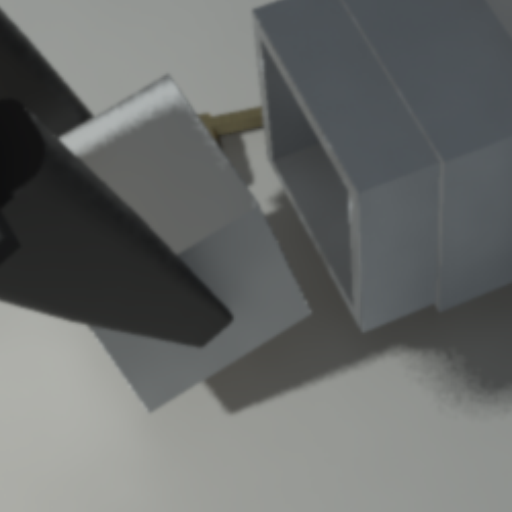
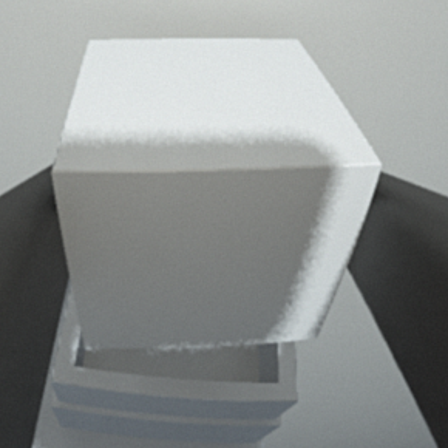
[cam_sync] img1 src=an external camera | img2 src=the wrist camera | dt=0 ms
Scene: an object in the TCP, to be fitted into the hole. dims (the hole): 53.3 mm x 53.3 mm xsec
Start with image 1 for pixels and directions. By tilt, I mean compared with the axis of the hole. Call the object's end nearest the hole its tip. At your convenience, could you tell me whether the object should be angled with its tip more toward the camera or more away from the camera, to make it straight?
Away
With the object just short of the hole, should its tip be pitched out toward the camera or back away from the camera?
Back away from the camera
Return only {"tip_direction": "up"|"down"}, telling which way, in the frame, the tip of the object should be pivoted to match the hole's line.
{"tip_direction": "down"}
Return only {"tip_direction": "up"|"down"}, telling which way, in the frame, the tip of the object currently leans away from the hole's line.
{"tip_direction": "up"}
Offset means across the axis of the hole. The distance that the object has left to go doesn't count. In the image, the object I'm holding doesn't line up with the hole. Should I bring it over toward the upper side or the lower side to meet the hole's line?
lower
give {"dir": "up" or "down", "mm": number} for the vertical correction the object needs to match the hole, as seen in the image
{"dir": "down", "mm": 1.3}
